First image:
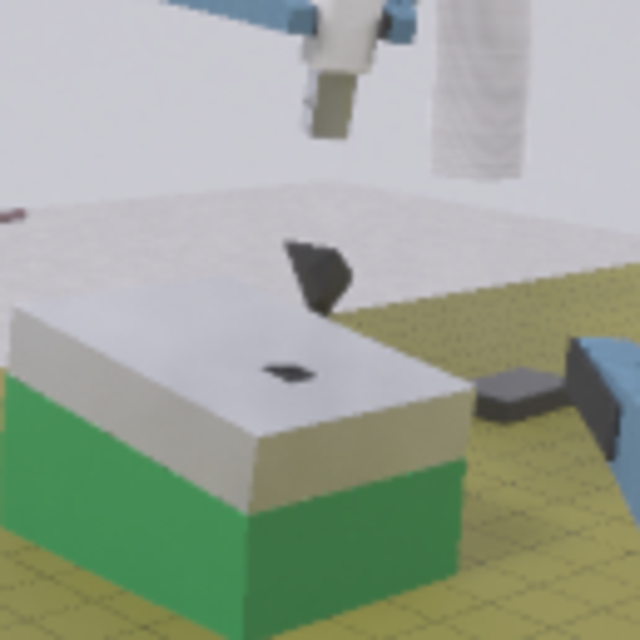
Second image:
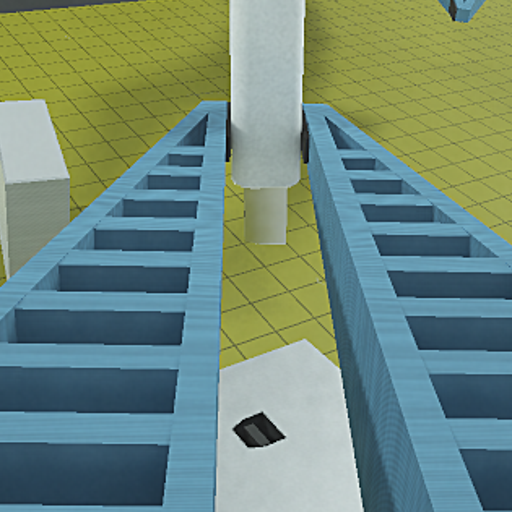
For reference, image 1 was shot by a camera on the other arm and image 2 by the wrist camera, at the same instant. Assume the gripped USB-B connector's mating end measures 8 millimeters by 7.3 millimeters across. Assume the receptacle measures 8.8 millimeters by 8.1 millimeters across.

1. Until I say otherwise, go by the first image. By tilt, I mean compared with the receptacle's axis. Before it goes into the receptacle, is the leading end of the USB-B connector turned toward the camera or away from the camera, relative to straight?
toward
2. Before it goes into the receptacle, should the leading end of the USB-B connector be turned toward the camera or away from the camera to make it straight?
away
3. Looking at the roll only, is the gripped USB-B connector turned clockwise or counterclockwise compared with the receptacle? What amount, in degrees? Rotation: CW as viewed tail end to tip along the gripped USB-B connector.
31 degrees clockwise
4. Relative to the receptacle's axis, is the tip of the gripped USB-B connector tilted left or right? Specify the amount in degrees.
1 degree left
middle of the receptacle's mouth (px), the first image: [290, 372]
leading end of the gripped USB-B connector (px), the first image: [324, 136]
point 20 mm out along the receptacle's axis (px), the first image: [304, 269]
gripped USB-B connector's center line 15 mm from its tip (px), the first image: [337, 50]
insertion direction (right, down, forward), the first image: [-0.11, 0.93, 0.36]
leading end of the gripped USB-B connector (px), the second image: [264, 233]
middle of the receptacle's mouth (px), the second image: [257, 431]
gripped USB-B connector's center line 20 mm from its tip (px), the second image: [265, 131]
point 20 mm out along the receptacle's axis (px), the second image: [260, 347]
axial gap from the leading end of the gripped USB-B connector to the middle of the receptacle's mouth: 44.6 mm
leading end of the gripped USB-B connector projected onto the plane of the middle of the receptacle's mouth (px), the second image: [256, 432]
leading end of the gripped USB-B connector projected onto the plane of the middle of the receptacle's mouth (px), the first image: [291, 372]
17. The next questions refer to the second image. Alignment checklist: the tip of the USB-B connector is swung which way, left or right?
right
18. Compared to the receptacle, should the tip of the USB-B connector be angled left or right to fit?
Left.
